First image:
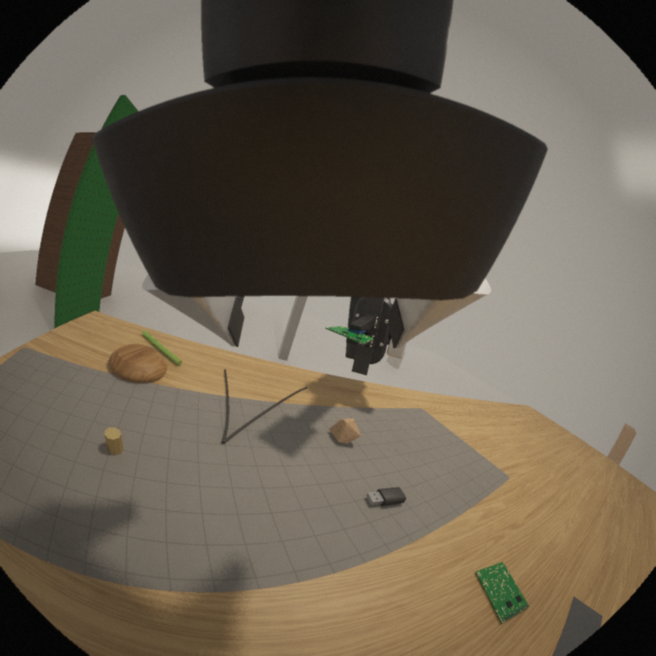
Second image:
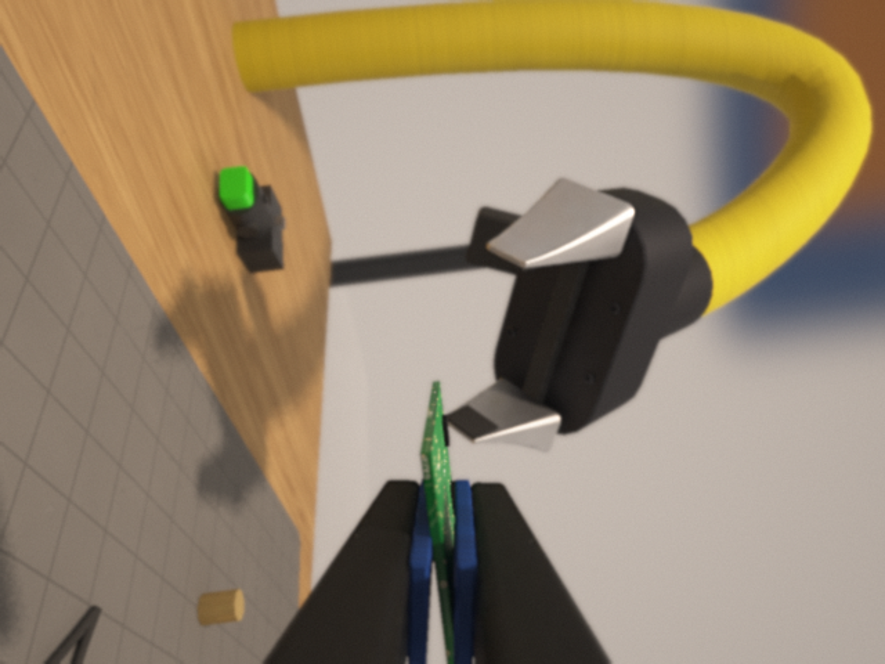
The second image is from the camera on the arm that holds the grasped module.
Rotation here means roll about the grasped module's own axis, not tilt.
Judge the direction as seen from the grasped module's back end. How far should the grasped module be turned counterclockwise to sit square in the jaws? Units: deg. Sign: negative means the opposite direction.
-8

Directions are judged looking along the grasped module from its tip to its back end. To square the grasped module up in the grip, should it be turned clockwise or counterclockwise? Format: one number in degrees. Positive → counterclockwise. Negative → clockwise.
+8

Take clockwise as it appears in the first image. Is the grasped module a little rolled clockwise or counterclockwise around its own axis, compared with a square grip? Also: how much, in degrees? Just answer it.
clockwise, 8 degrees

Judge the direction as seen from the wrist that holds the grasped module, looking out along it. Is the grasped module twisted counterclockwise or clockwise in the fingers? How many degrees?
counterclockwise, 8 degrees
